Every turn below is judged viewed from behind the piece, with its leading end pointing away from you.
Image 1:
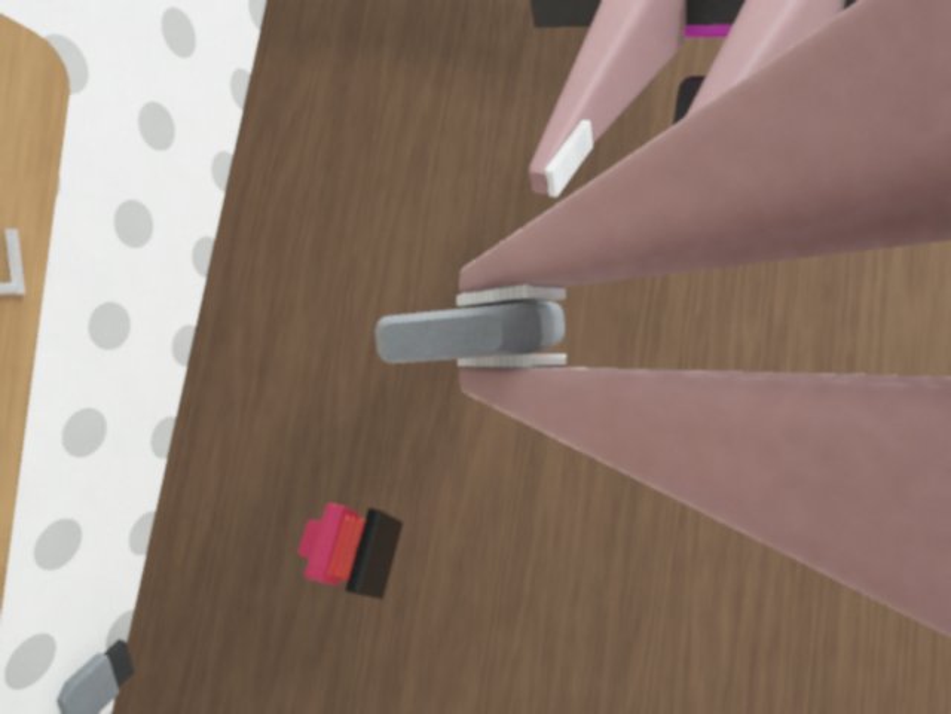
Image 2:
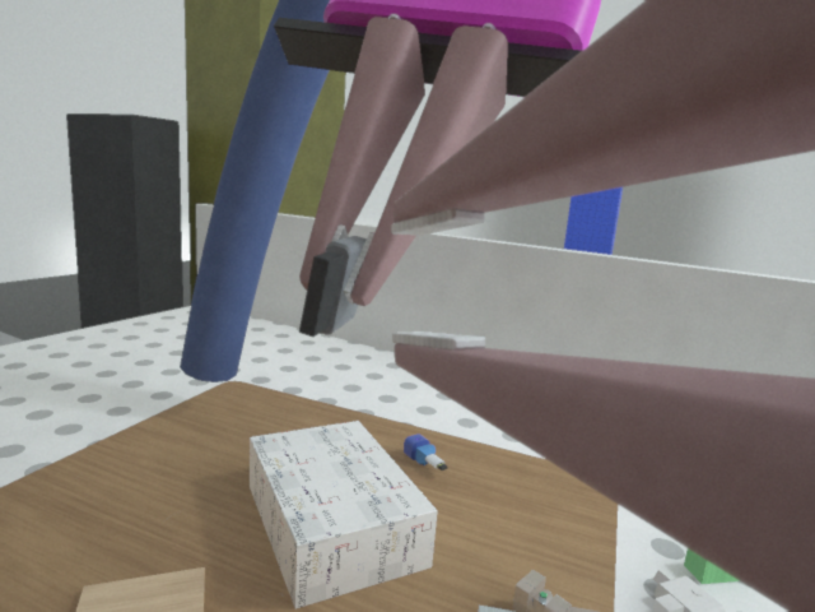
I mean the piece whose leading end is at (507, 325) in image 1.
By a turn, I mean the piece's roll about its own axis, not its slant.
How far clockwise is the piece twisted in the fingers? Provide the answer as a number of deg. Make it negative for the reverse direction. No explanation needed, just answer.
-4
